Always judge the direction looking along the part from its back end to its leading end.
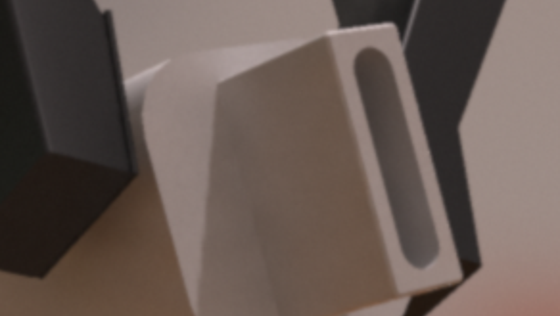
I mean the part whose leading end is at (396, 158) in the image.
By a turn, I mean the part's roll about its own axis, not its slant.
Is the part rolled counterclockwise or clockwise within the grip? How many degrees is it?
clockwise, 22°
